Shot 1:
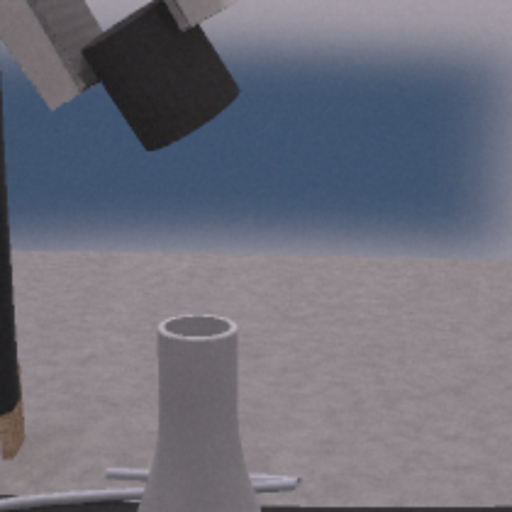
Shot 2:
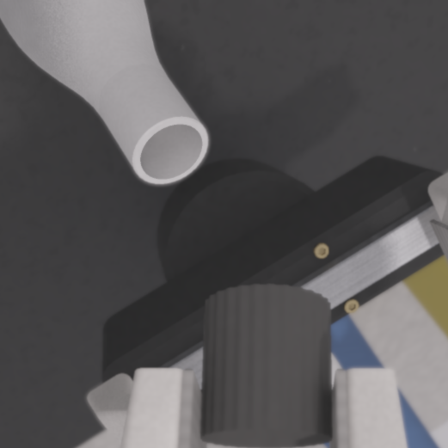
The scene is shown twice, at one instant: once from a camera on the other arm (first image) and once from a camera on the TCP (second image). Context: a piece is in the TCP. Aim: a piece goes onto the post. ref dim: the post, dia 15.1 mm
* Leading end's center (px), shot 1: [192, 119]
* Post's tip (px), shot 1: [197, 326]
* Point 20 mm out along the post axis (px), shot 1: [197, 221]
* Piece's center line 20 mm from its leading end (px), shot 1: [132, 25]
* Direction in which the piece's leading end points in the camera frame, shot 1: [0.51, 0.79, 0.34]
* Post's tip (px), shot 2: [171, 152]
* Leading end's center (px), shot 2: [267, 306]
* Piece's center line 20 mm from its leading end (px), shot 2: [266, 431]
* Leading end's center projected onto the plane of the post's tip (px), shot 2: [167, 155]
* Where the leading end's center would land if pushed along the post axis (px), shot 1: [192, 326]
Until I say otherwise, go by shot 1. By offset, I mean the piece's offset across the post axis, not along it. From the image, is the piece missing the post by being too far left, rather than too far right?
Yes
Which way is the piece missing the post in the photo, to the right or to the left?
It's missing it to the left.
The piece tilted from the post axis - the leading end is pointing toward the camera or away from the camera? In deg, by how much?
Away, 6.2°
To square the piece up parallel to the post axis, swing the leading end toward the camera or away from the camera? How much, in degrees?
Toward, 6.2°
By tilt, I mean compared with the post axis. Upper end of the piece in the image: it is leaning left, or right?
left
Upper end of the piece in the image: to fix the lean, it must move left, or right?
right
